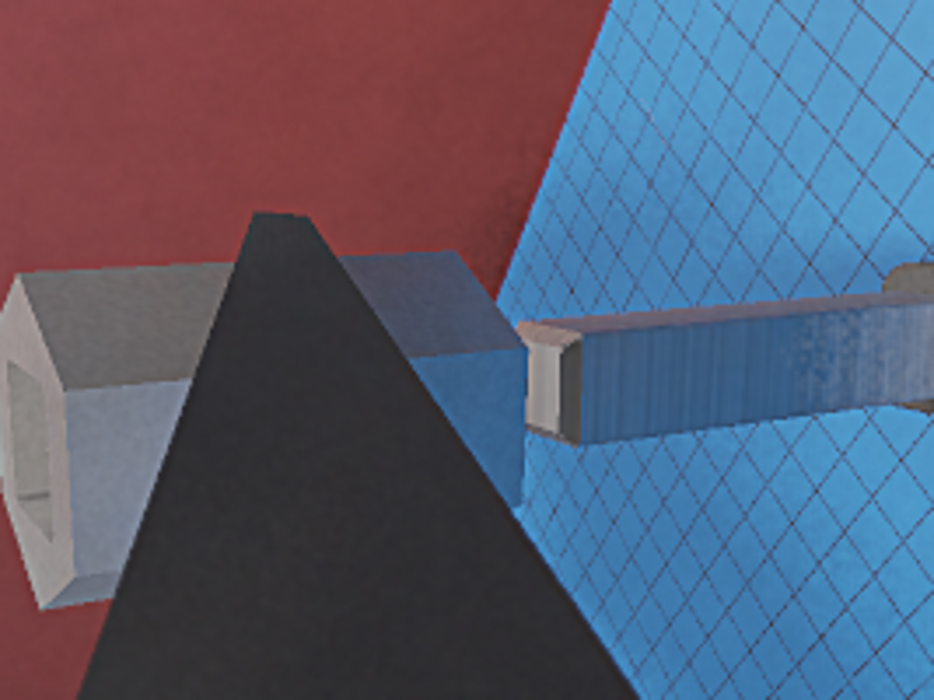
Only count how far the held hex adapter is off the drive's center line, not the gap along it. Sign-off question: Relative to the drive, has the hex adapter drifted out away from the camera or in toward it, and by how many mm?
In toward the camera, 12 mm
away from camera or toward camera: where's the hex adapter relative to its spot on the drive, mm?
toward camera, 12 mm
